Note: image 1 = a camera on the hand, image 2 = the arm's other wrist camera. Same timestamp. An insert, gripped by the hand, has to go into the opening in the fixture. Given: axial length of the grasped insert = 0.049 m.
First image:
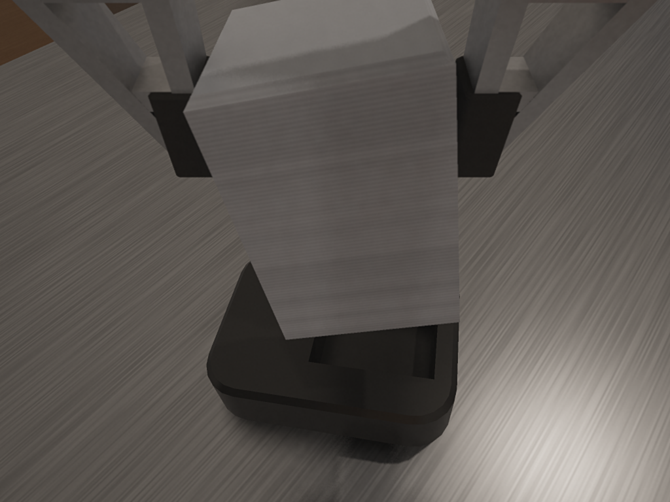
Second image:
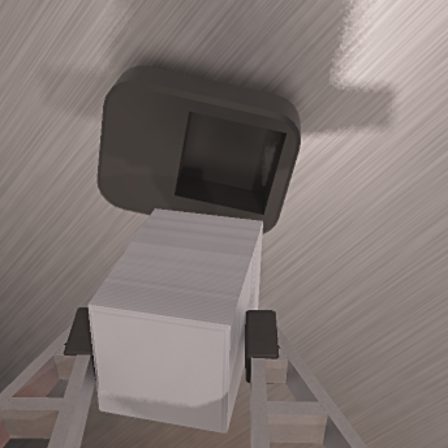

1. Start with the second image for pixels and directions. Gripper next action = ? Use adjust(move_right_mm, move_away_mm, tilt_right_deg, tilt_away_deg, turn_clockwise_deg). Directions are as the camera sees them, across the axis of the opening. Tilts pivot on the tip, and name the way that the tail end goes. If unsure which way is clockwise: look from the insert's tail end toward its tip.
adjust(0.4, -12.6, 7, 4, 11)

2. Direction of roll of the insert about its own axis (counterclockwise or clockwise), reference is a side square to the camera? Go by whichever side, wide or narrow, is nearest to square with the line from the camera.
counterclockwise
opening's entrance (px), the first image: [378, 317]
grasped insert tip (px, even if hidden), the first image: [368, 271]
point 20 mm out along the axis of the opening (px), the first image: [377, 272]
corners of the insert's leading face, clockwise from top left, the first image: [303, 232], [430, 215], [451, 321], [294, 337]
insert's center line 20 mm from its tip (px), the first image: [352, 194]
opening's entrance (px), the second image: [228, 165]
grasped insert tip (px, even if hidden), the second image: [208, 259]
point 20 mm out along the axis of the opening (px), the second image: [222, 195]
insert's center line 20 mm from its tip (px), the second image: [191, 299]
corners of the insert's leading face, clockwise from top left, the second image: [160, 210], [259, 222], [254, 305], [163, 293]
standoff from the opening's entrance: 36.5 mm
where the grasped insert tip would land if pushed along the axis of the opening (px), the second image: [220, 196]
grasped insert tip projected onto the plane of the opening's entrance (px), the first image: [371, 357]

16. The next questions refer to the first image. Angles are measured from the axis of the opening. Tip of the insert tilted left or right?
Right

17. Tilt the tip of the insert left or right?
Left
